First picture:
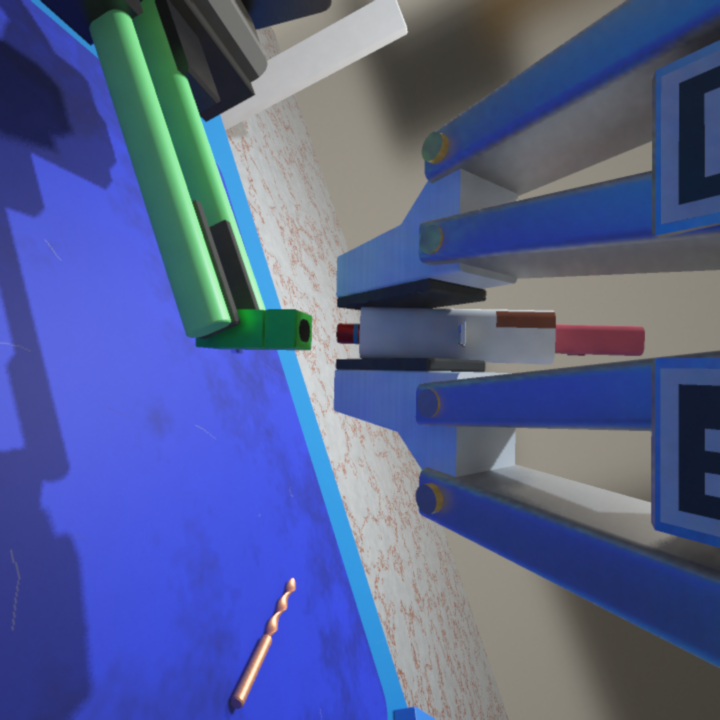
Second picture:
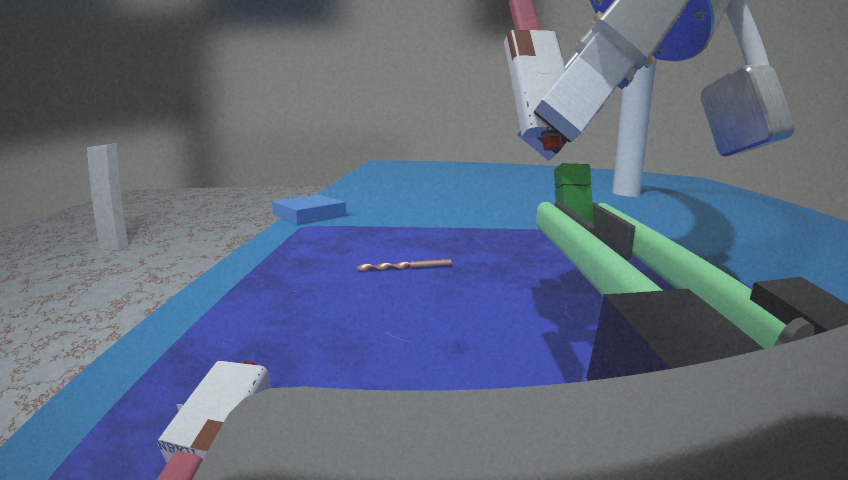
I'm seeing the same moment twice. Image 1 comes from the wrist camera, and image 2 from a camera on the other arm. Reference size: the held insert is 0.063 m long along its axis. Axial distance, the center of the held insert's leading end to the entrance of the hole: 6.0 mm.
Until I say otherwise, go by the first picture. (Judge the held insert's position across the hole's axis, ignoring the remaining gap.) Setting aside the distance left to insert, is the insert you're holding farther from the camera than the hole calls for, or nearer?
Farther
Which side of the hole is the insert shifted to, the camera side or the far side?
The far side, 6.2 mm.
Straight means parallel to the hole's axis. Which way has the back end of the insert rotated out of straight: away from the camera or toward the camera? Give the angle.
Away from the camera, 5.7°
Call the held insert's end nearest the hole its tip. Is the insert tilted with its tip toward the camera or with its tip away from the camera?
It's tilted 5.7° with its tip toward the camera.
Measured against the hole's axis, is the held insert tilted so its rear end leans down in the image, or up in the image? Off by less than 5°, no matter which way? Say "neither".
neither
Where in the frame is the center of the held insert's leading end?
(338, 333)
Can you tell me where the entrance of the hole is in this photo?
(304, 330)
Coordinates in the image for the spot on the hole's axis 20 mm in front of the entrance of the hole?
(395, 330)
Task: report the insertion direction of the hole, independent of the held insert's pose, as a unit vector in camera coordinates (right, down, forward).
[-0.97, -0.01, 0.23]
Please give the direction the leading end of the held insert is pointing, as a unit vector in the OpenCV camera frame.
[-0.99, -0.03, 0.13]
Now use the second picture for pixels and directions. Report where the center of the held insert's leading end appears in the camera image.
(553, 148)
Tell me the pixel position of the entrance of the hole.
(571, 166)
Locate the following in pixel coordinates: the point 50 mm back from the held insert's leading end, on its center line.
(527, 26)
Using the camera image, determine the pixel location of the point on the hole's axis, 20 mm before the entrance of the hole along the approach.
(566, 111)
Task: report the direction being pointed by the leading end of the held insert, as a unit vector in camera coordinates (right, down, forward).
[0.11, 0.99, -0.10]
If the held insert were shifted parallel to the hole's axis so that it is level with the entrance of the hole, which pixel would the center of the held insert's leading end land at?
(554, 165)
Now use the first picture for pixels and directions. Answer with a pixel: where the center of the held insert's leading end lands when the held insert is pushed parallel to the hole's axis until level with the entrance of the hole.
(313, 333)
